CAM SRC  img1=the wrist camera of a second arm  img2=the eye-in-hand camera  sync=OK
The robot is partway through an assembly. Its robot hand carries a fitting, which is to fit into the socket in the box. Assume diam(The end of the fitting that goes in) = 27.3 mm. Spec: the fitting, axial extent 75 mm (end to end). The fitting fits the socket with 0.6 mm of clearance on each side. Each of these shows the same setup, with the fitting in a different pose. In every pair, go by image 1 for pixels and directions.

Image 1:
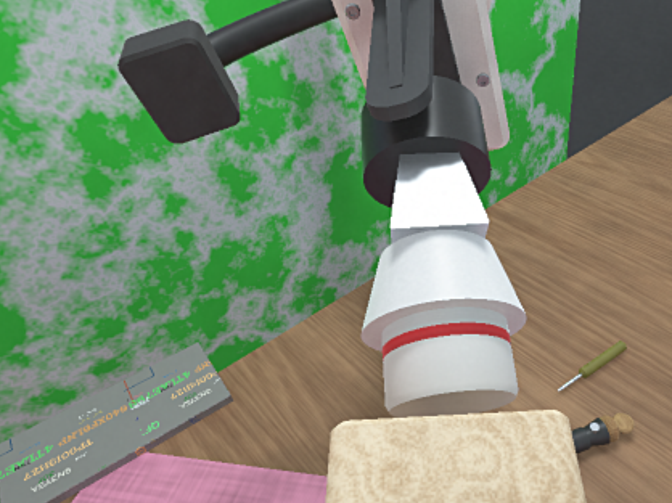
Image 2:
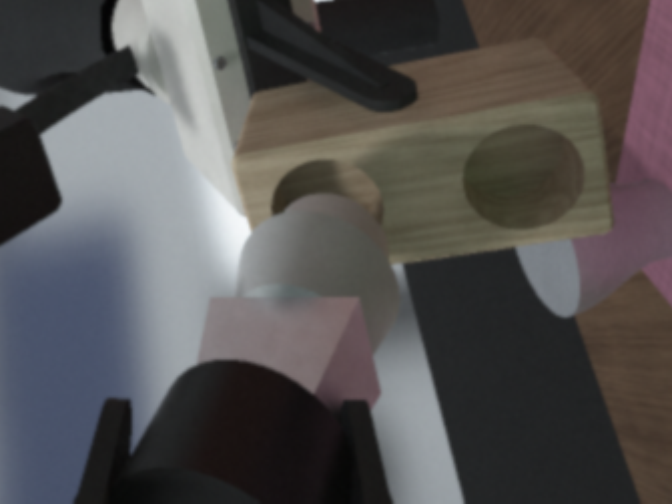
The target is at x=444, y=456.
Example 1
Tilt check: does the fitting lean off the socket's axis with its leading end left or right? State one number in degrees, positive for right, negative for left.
2

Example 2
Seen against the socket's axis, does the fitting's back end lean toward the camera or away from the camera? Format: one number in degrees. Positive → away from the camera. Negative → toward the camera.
-12
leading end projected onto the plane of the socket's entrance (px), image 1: x=457, y=457
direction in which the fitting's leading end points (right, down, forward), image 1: [0.12, 0.89, -0.45]

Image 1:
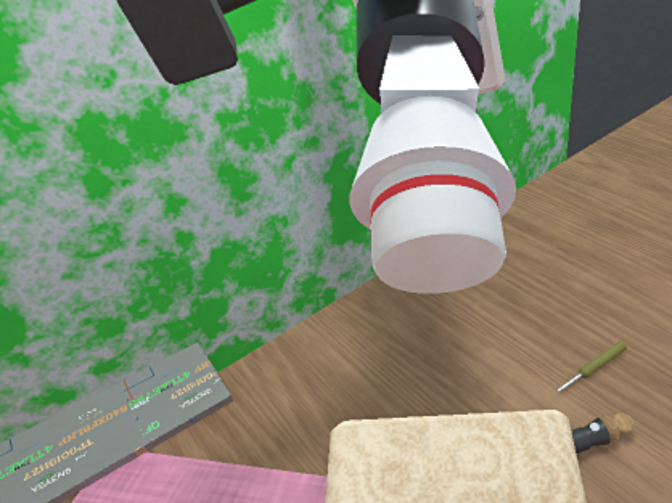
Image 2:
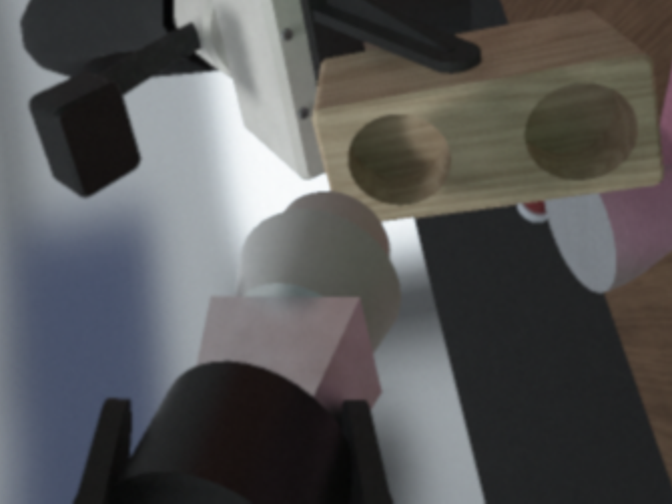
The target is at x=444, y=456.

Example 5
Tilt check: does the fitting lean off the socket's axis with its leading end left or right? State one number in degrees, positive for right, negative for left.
1

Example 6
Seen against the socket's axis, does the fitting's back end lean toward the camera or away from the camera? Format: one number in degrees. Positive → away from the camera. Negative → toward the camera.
-10
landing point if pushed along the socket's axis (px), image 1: x=451, y=421
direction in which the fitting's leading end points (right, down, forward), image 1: [0.11, 0.87, -0.47]

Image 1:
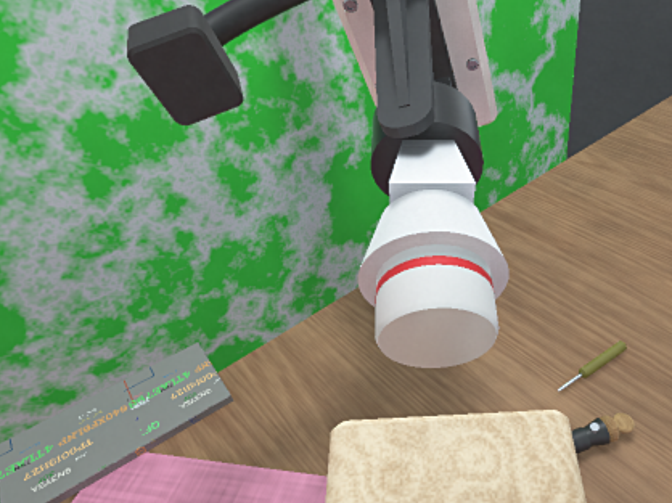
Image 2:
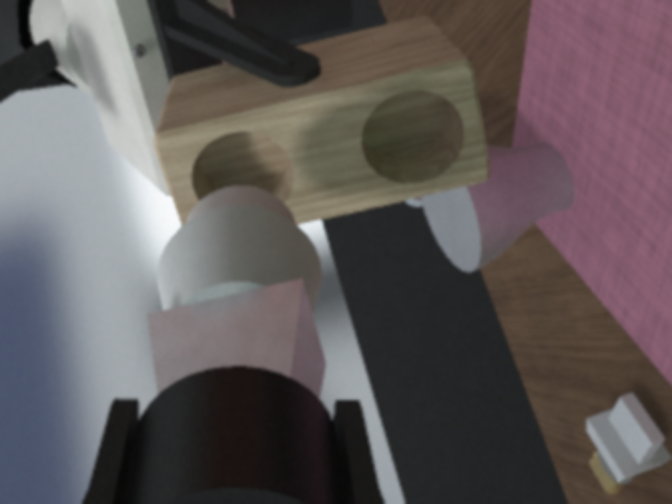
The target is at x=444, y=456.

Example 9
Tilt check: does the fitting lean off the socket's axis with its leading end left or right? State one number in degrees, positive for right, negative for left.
0

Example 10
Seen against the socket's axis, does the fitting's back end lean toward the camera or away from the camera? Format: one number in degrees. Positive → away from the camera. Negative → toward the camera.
0
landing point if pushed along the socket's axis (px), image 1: x=444, y=456
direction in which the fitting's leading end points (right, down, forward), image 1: [0.08, 0.77, -0.63]

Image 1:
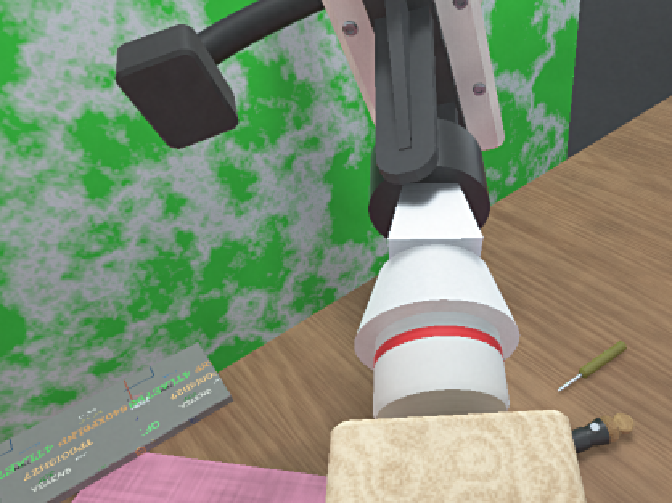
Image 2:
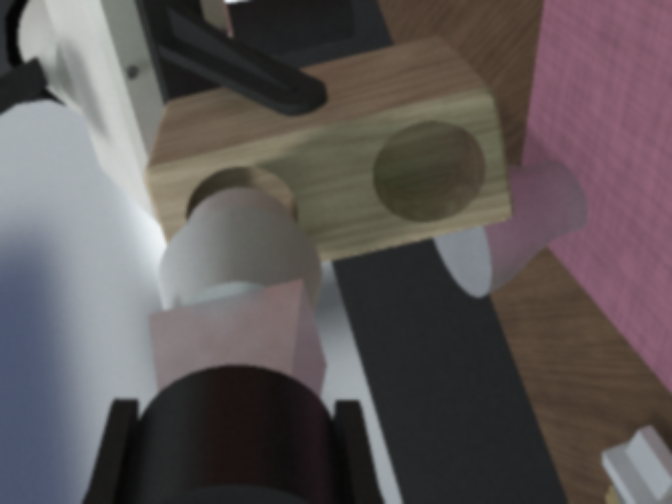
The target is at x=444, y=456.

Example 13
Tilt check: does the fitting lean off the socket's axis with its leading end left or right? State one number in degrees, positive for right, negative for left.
0

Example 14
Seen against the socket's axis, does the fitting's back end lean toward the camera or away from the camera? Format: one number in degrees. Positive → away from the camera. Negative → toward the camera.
0
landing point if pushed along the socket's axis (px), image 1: x=444, y=456
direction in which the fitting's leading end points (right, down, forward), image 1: [0.08, 0.78, -0.63]

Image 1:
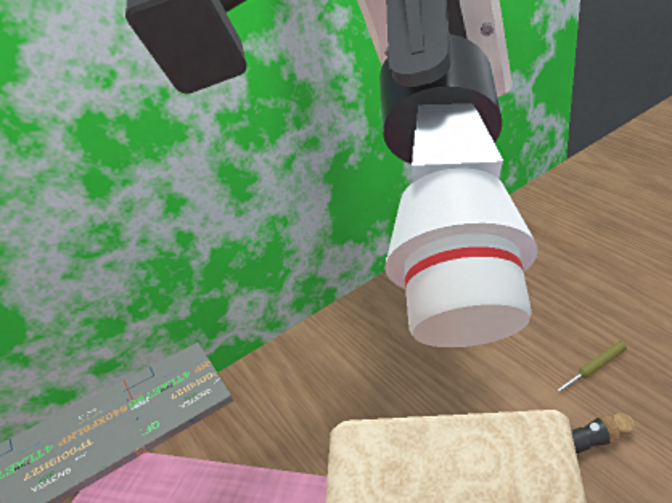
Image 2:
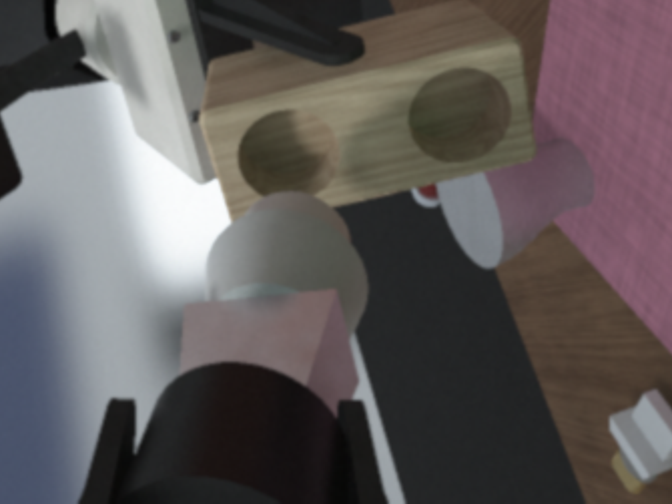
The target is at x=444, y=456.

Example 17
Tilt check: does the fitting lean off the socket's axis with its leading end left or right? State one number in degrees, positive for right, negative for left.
2

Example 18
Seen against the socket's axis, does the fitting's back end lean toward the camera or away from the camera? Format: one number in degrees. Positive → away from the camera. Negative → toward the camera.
-11
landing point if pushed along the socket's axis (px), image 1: x=484, y=451
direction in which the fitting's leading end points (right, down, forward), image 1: [0.13, 0.88, -0.46]

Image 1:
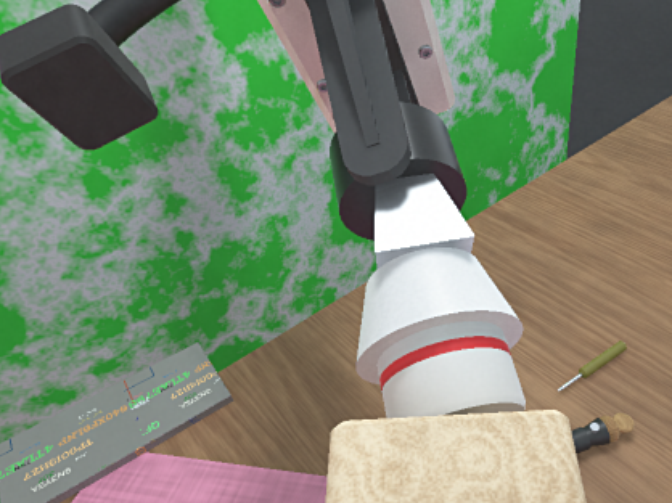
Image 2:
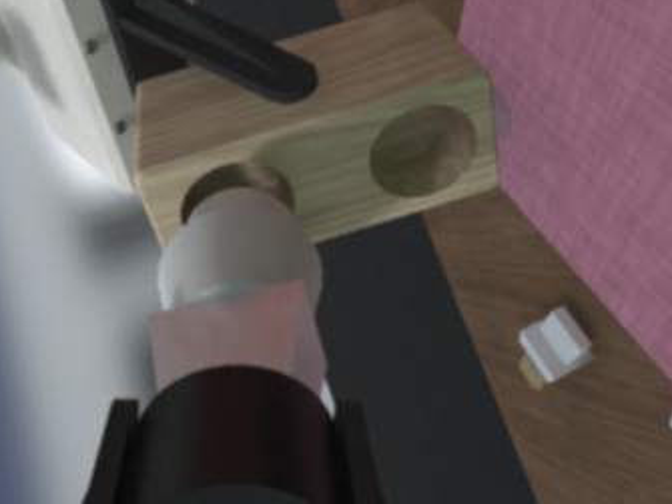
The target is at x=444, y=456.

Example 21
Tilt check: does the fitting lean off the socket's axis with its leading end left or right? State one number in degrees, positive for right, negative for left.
10

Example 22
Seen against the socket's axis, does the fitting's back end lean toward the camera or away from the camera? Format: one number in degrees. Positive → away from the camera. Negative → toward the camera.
-7
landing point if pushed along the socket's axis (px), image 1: x=463, y=454
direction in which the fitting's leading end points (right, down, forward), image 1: [0.25, 0.82, -0.51]
